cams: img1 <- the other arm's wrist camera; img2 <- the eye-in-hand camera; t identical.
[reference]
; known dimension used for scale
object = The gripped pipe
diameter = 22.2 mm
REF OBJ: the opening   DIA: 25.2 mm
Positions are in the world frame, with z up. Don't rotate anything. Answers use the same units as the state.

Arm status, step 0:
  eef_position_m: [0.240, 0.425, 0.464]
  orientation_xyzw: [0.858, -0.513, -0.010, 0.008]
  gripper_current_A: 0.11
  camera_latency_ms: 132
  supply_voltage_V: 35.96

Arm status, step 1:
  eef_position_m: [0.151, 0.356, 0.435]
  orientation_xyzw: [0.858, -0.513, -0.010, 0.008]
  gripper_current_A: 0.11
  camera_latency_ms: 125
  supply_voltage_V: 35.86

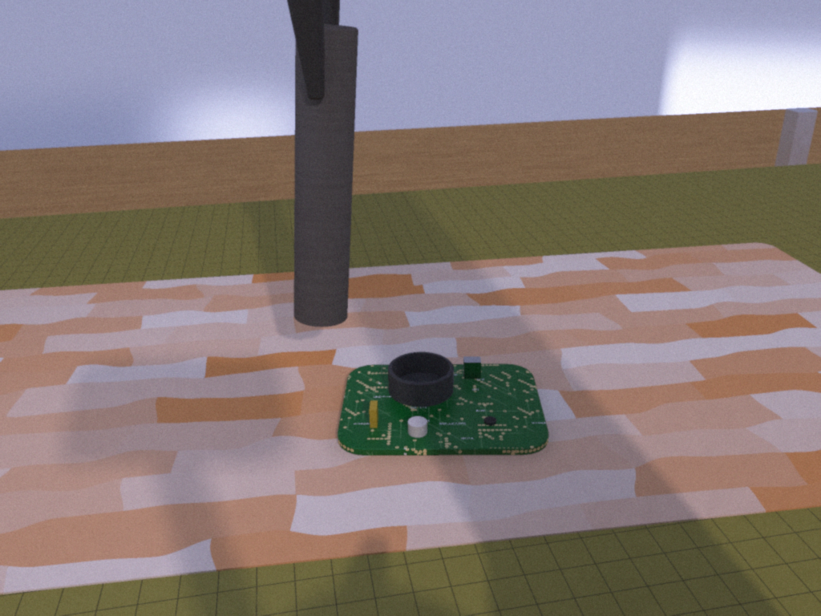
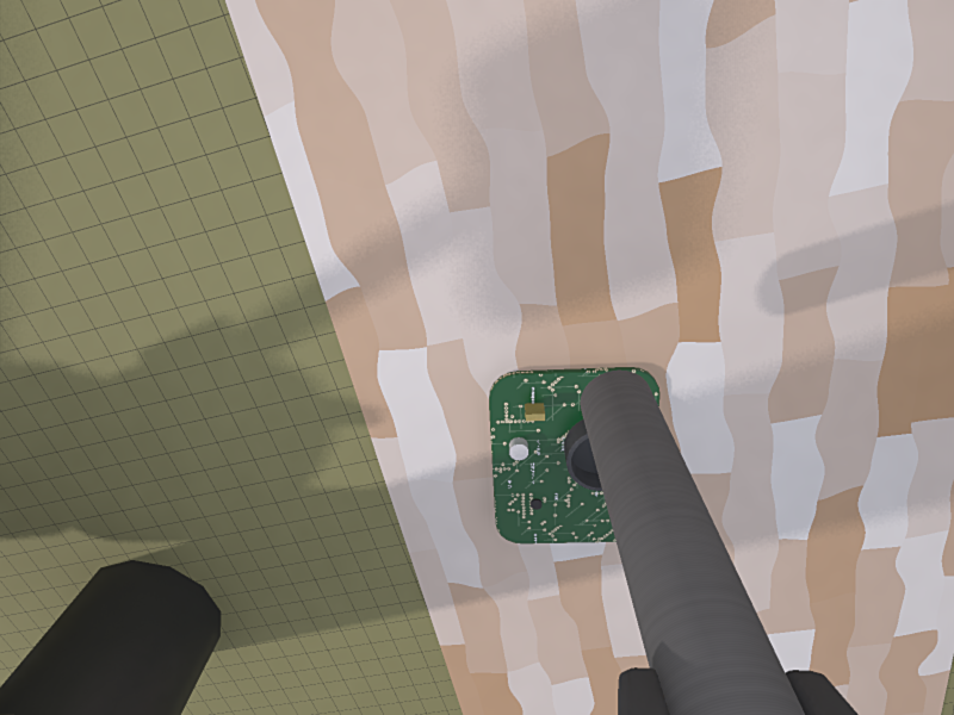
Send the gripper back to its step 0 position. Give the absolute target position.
[0.240, 0.425, 0.464]
